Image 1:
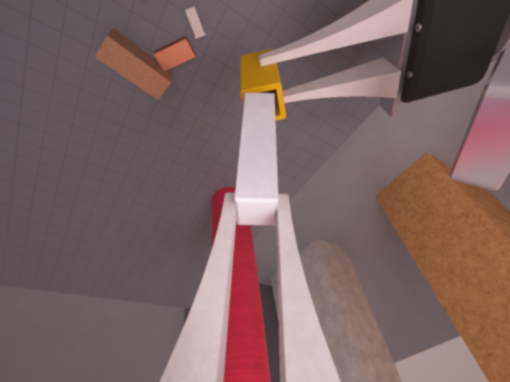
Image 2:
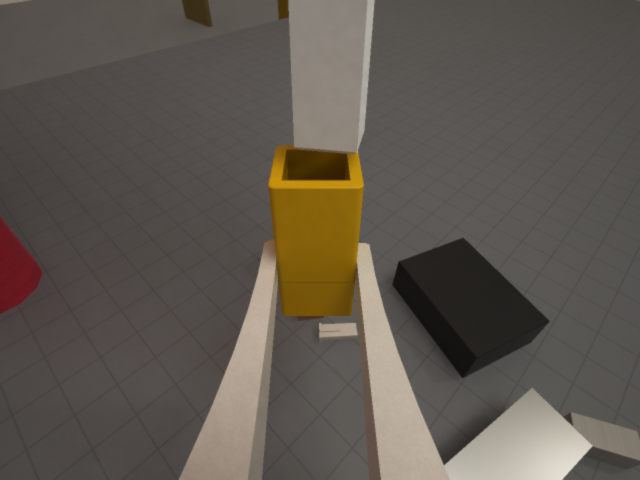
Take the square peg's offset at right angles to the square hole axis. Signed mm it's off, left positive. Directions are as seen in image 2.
-4.7 mm
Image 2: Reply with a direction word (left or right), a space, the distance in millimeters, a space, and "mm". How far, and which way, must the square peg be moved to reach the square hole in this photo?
left 4.7 mm
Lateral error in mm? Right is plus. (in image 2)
4.7 mm
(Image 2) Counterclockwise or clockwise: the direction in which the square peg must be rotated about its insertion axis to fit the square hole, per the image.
counterclockwise
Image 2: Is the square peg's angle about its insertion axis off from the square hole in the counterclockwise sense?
No.
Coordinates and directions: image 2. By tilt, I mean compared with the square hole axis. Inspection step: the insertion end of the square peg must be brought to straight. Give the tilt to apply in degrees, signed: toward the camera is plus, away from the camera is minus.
-4°
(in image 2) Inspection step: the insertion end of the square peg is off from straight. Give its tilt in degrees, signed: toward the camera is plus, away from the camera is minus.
4°
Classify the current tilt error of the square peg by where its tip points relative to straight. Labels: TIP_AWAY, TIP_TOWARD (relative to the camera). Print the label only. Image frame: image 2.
TIP_TOWARD
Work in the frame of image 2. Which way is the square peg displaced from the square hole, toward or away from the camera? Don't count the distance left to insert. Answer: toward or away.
away
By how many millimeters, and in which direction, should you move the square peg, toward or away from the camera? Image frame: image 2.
2.6 mm toward the camera
